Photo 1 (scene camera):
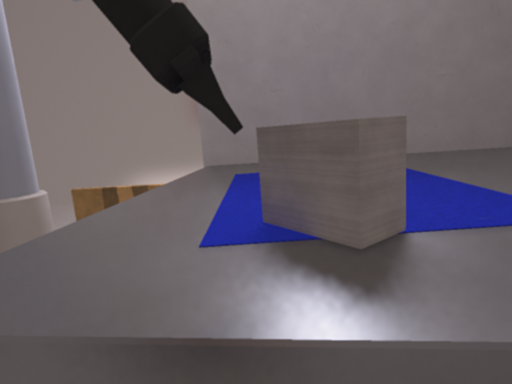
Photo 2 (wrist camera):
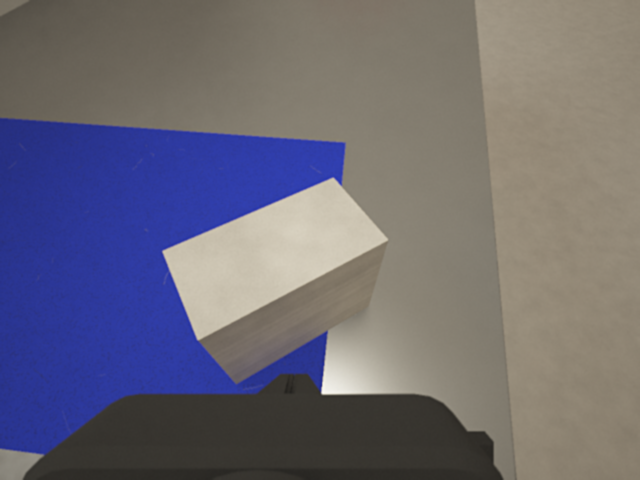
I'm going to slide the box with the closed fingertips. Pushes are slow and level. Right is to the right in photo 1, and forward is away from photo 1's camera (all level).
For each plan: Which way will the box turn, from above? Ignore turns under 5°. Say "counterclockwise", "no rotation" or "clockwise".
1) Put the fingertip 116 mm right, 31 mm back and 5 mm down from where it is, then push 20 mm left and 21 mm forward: no rotation
